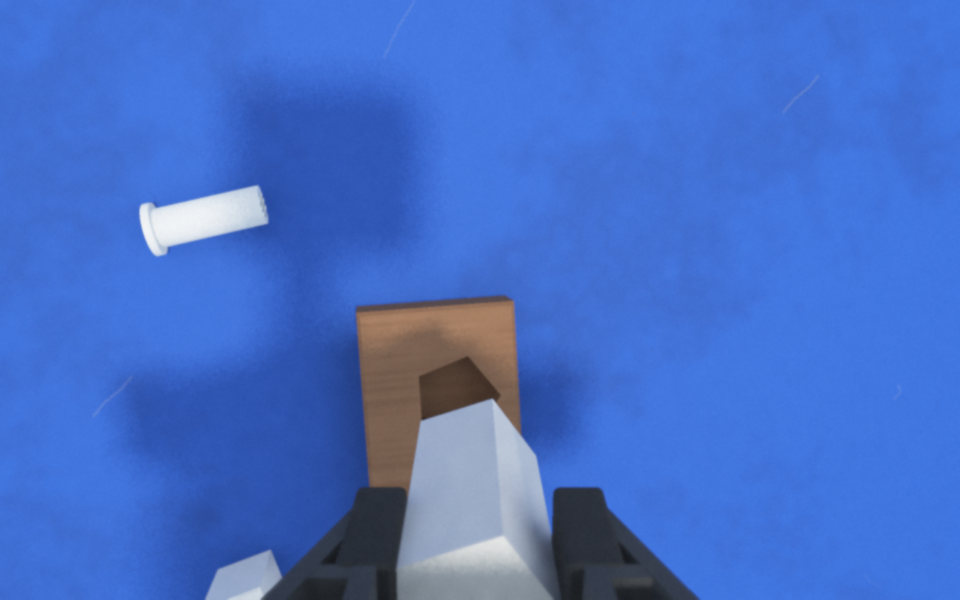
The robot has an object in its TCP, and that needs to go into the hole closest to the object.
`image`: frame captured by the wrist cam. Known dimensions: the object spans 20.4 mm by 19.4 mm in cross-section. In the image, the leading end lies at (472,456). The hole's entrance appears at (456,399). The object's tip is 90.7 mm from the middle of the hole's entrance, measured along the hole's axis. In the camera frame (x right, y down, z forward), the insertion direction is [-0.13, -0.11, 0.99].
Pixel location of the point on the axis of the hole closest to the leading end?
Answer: (511,519)
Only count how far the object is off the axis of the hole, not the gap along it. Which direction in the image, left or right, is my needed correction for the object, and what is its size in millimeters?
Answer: Right, 6.7 mm
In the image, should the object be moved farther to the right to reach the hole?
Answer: Yes
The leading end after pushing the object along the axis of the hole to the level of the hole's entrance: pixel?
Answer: (432,359)
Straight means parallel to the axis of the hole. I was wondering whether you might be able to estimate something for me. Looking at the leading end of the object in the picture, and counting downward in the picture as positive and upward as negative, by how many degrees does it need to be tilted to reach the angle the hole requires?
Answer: +6°
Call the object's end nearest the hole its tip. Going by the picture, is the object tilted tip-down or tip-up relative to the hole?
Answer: tip-up
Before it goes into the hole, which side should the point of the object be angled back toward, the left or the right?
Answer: It should be angled back toward the left.
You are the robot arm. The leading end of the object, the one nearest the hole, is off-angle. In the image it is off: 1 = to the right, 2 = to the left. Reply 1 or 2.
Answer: 1
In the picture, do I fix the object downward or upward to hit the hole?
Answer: Fix it downward in the picture.
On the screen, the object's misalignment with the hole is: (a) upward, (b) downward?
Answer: (a) upward
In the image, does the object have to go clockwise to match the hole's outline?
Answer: No.
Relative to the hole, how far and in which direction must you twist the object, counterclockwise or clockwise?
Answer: Twist it 3° counterclockwise.
